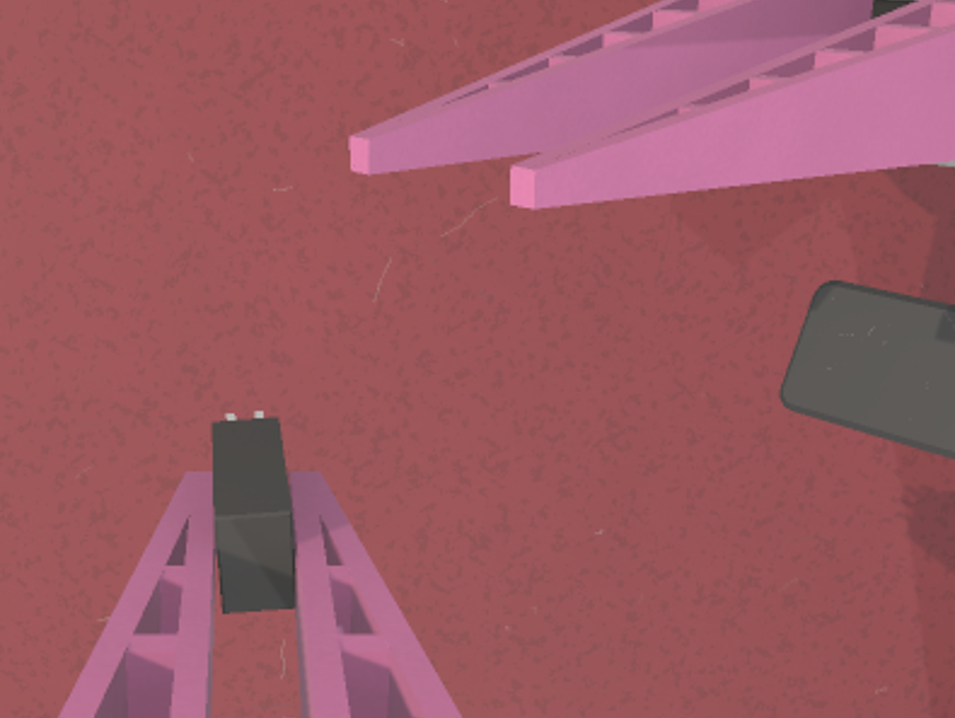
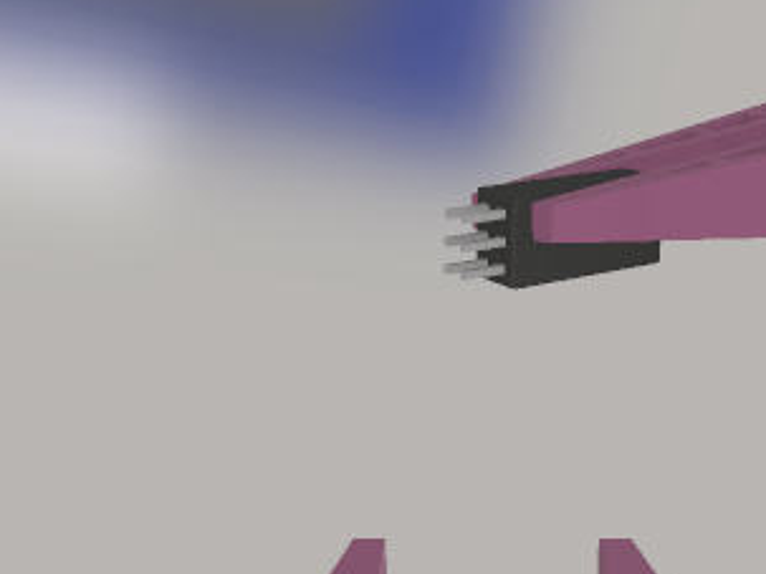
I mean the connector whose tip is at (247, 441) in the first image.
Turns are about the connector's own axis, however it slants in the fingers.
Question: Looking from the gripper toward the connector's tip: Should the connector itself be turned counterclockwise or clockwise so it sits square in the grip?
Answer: clockwise
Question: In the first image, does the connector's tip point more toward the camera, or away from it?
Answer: away
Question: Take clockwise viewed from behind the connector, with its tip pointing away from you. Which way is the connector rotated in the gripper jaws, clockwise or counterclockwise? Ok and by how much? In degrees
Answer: counterclockwise, 4°
